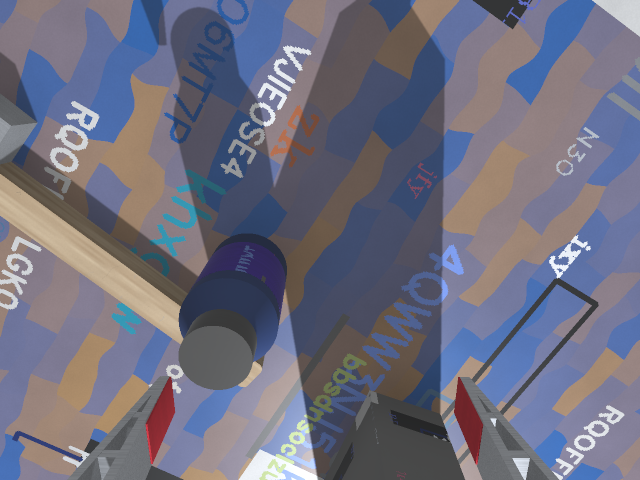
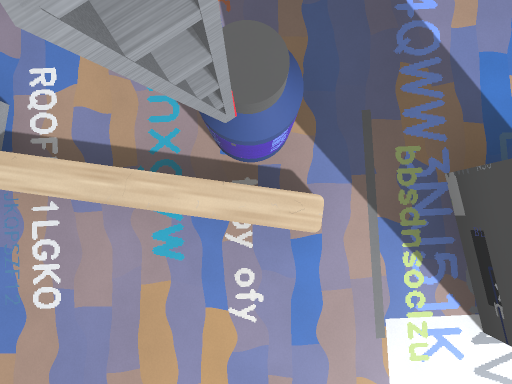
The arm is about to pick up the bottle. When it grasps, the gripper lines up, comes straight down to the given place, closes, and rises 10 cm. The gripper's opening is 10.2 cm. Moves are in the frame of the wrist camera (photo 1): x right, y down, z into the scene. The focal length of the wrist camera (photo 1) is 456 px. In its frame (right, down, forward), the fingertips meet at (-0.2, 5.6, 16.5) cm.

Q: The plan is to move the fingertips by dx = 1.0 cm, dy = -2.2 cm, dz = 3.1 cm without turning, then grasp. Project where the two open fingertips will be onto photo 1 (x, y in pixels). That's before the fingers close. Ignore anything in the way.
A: (219, 318) and (457, 319)

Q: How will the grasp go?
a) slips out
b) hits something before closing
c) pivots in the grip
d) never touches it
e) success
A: b

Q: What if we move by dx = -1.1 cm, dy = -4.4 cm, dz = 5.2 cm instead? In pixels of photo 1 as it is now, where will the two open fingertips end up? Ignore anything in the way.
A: (185, 264) and (399, 265)

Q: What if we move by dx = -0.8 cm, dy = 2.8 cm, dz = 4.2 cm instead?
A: (185, 423) and (410, 423)

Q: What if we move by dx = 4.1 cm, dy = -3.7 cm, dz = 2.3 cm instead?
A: (291, 285) and (539, 286)

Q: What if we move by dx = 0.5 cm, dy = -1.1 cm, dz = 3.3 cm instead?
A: (209, 344) and (445, 344)
